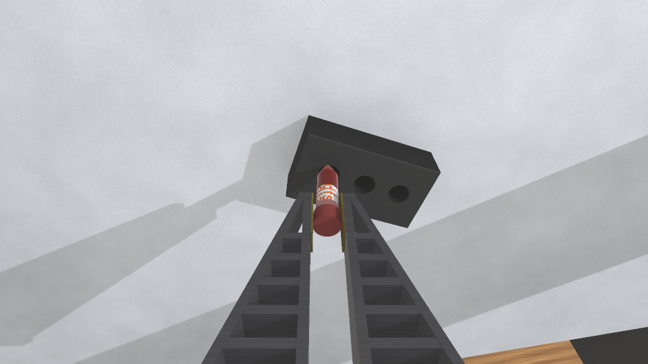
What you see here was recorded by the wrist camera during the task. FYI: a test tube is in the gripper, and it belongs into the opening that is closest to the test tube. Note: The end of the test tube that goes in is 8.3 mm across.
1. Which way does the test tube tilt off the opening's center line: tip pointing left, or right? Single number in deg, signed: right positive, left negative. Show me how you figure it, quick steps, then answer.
Tip at (327, 167)
30 mm back along its center line: (327, 213)
If it were straight, that would be at (329, 211)
The difference has a component of 2.7 px left
At about 2.78 px/mm, that's 2.7 / 2.78 = 1.0 mm
Its back end leans asin(1.0 / 30) = 2° that way, so its tip points right
So: 2
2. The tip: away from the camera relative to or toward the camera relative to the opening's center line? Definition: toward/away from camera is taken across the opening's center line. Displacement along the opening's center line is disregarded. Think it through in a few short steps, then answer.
Tip at (327, 167), opening at (328, 174)
Gap along the axis ≈ 1.1 mm
Pushed straight in, it lands at (327, 165)
Its miss has a component of 9.2 px toward the camera
Scale that way ≈ 1.97 px/mm
Offset = 9.2 / 1.97 = 4.7 mm
So: Toward
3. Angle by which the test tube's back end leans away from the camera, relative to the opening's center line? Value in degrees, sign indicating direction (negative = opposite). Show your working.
Tip at (327, 167)
30 mm back along its center line: (327, 213)
If it were straight, that would be at (329, 211)
The difference has a component of 2.1 px away from the camera
At about 2.18 px/mm, that's 2.1 / 2.18 = 1.0 mm
Its back end leans asin(1.0 / 30) = 2° that way, so its tip points toward the camera
So: 2
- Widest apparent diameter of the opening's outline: 22 px
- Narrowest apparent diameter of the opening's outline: 19 px
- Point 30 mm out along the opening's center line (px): (331, 219)
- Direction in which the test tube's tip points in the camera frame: [0.02, -0.59, 0.81]
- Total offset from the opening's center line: 4.7 mm
